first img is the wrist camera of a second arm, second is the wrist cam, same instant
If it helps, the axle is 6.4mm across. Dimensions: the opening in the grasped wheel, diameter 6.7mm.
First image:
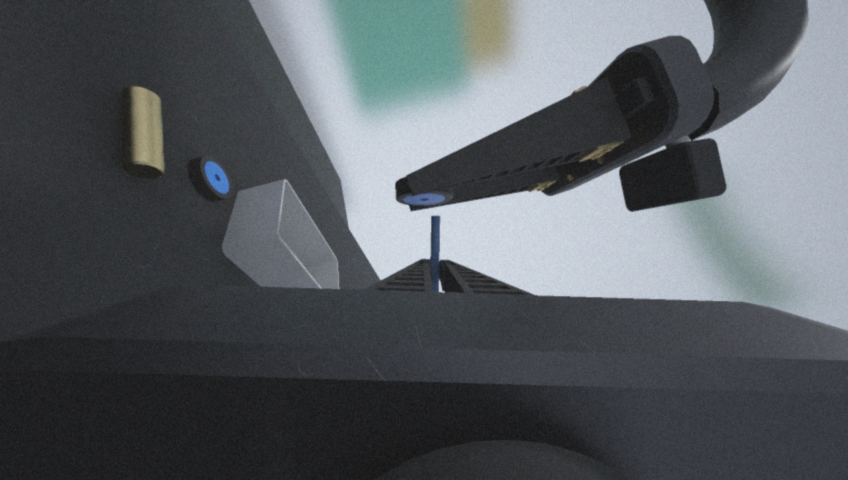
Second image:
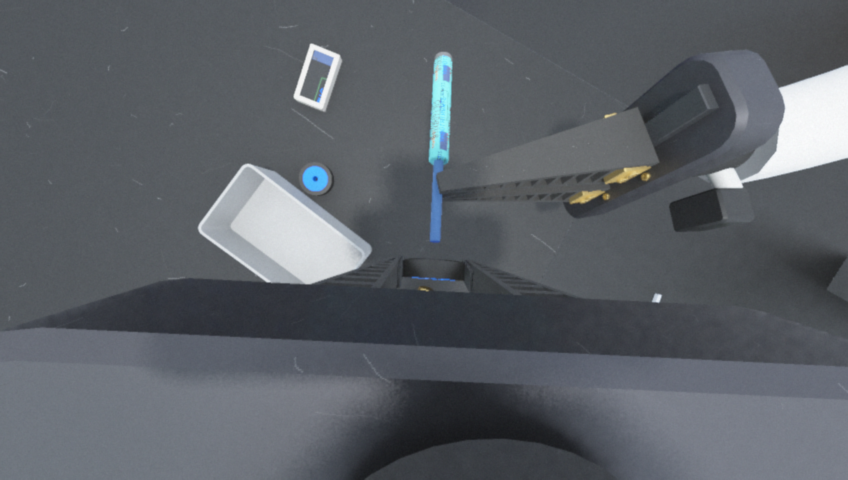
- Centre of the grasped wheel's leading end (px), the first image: (424, 199)
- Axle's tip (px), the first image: (435, 216)
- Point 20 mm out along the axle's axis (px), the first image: (436, 187)
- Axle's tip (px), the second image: (434, 241)
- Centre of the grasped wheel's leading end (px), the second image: (434, 261)
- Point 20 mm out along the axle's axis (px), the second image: (433, 273)
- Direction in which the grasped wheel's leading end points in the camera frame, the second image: [0.06, -0.99, 0.15]
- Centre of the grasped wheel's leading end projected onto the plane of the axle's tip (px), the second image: (434, 244)
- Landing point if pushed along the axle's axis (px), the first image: (423, 215)

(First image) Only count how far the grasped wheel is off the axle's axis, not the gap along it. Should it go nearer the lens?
No

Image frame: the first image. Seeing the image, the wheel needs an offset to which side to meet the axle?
The right

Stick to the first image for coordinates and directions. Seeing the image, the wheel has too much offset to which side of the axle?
The left
